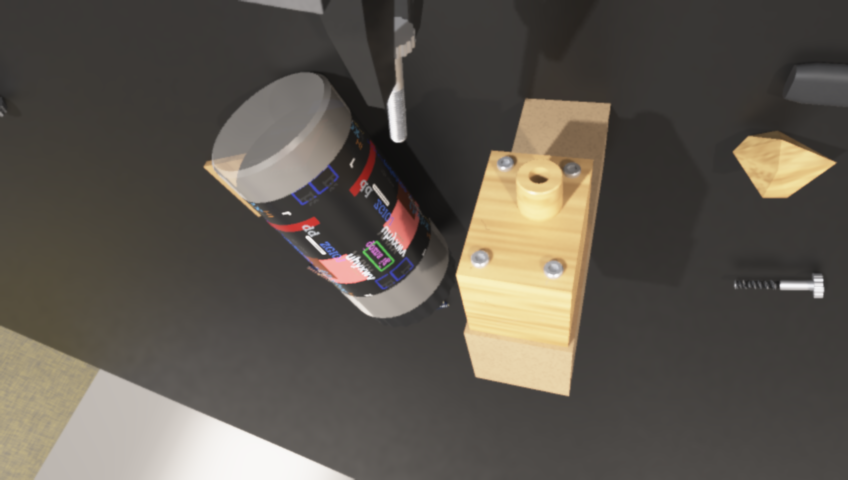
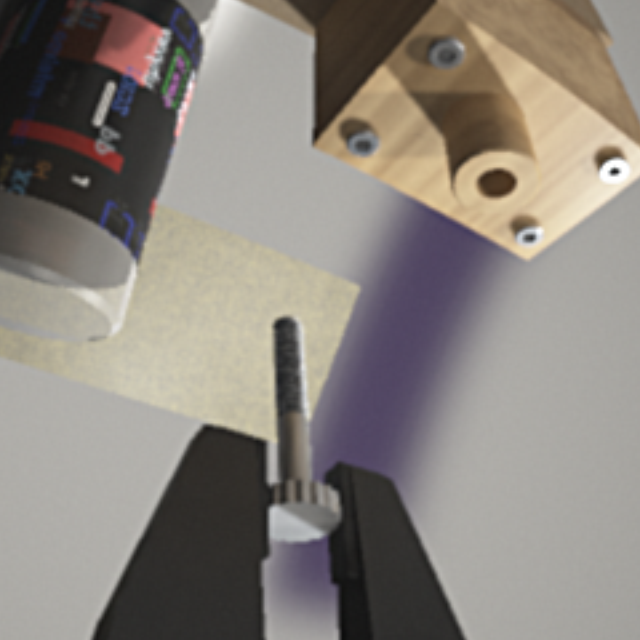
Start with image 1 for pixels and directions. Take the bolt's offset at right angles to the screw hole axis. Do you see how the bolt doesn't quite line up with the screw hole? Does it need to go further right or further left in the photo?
It needs to go further right.

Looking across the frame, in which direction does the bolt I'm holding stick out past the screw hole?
To the left.

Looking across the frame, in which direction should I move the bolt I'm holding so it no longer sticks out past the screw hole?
To the right.

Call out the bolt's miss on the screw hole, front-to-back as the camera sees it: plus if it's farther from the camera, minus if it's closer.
+22.4 mm

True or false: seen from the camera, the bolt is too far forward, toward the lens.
False

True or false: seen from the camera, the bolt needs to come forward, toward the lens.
True

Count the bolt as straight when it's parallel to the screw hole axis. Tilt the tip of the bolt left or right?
Right

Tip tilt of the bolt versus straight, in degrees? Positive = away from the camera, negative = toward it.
+3°
